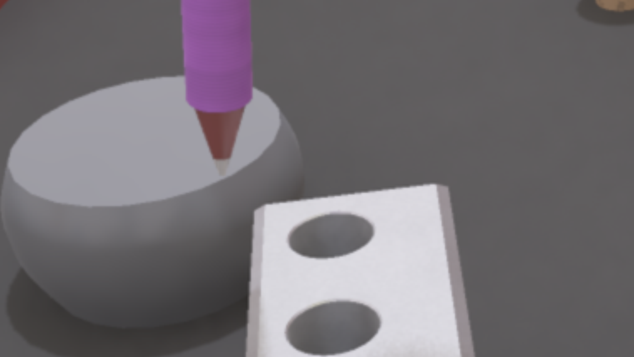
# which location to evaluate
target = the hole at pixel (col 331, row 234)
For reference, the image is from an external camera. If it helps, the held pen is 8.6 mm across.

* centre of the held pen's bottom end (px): [222, 174]
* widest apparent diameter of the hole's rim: 85 px
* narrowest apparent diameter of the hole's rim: 44 px
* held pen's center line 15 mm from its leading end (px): [218, 75]
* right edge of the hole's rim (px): [373, 226]
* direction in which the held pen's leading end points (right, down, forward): [-0.06, 0.91, 0.42]
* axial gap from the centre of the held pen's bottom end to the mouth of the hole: 15.0 mm
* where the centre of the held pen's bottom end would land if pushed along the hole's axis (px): [237, 268]
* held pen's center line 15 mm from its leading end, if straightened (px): [206, 75]

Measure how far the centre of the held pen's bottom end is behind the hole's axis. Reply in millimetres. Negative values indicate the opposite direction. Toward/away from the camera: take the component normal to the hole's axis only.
-4.6

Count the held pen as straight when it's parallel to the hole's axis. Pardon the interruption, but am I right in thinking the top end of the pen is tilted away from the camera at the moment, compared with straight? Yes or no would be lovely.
No
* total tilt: 6°
